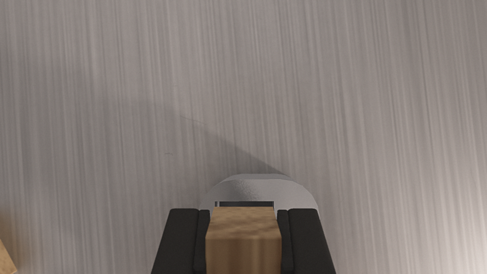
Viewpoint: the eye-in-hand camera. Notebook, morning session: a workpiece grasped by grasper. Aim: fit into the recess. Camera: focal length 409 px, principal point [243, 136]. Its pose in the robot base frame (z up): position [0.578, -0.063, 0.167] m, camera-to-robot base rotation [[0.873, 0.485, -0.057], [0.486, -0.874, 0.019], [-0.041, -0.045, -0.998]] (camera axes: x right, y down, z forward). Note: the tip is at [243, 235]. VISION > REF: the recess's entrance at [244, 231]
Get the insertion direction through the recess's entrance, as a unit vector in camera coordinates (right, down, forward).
[0.04, 0.04, 1.00]
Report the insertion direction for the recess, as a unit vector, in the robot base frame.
[0.00, 0.00, -1.00]
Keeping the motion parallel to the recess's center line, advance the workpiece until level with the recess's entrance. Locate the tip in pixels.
[244, 230]
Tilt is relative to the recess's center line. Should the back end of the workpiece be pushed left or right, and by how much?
Left, 2°
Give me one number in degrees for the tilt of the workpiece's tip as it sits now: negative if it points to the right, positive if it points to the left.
+2°
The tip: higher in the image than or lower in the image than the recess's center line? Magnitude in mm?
0.3 mm higher
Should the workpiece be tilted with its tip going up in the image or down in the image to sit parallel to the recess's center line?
down
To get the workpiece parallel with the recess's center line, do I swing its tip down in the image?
yes
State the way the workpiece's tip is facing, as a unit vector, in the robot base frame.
[-0.10, 0.09, -0.99]
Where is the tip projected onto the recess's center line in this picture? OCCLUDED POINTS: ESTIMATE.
[243, 236]
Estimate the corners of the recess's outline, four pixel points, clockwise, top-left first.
[214, 201], [273, 201], [274, 261], [215, 261]
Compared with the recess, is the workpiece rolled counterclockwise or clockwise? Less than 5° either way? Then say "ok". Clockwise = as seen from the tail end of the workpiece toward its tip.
ok
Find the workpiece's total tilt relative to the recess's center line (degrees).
8
